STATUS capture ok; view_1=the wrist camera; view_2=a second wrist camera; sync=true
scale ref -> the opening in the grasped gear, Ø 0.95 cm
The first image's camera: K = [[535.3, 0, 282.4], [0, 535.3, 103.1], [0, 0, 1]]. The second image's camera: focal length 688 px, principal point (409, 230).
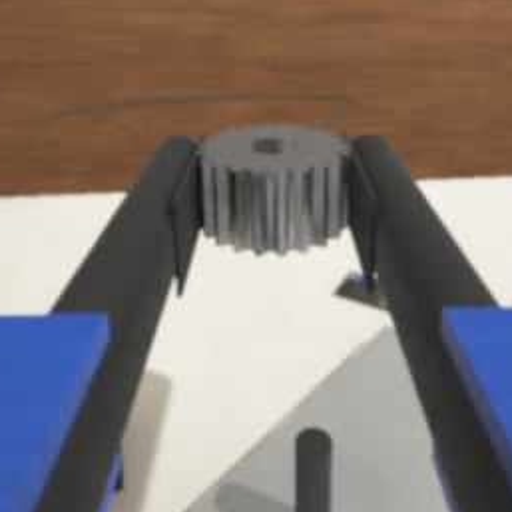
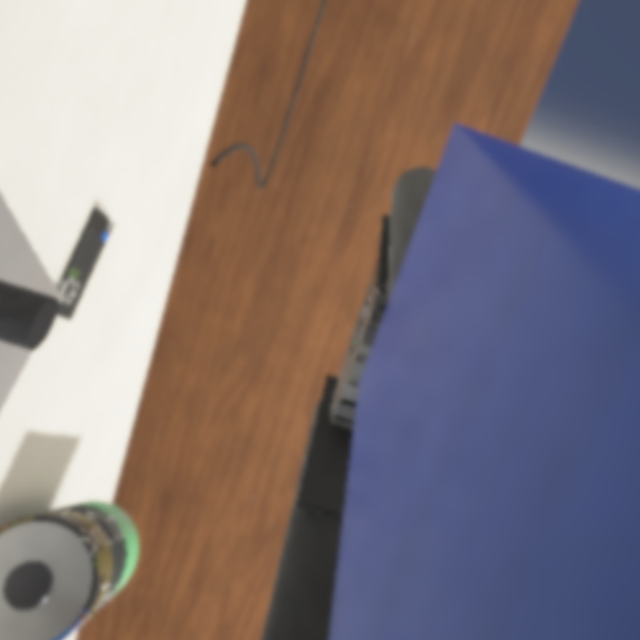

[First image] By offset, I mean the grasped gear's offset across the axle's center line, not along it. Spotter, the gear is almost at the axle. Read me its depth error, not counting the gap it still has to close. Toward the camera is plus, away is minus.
-14.2 mm
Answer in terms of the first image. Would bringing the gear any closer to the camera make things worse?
No
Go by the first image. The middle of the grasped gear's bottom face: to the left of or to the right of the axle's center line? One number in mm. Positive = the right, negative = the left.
-7.6
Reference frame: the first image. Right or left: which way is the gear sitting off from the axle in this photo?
left
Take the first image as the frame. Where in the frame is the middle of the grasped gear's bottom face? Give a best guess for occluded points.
(274, 218)
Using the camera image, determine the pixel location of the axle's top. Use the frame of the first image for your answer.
(313, 442)
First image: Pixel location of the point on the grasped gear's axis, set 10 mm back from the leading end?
(273, 170)
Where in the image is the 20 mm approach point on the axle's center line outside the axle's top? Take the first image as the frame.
(314, 351)
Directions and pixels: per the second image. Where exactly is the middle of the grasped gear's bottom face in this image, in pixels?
(360, 326)
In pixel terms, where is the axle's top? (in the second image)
(44, 323)
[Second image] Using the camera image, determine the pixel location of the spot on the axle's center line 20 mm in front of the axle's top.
(197, 371)
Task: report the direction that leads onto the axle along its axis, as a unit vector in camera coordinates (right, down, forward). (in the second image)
[-0.94, -0.32, -0.10]
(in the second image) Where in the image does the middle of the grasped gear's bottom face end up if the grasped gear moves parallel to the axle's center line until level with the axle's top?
(104, 243)
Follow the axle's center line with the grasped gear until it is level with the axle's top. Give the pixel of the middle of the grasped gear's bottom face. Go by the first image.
(275, 385)
